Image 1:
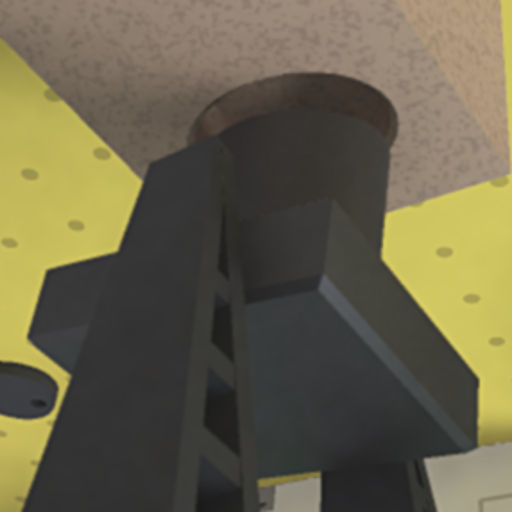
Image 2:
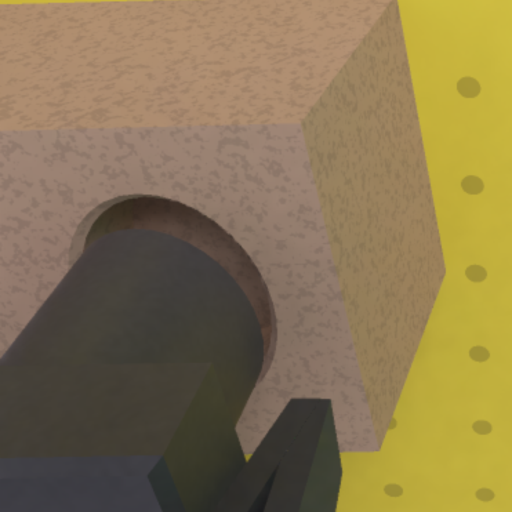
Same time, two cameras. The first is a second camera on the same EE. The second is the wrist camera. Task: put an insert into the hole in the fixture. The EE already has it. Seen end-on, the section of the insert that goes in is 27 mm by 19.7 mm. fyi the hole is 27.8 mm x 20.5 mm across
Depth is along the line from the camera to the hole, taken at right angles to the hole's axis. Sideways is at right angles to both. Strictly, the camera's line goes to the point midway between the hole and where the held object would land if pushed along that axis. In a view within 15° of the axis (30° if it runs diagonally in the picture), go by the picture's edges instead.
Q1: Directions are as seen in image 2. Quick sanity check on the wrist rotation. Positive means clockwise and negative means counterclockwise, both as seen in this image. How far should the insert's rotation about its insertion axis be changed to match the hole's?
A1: -2°
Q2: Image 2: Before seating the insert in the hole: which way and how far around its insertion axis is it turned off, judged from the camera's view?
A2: clockwise 2°
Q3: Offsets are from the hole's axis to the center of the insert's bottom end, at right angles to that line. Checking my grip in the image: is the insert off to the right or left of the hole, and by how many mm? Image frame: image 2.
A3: Right, 0.9 mm
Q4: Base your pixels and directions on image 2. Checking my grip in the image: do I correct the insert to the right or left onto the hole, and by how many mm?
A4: Left, 0.9 mm
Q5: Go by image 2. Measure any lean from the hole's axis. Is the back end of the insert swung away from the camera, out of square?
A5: Yes
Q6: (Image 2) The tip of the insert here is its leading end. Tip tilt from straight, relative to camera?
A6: 2° toward the camera.
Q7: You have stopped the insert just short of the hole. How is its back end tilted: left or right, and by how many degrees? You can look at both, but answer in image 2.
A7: Right, 3°
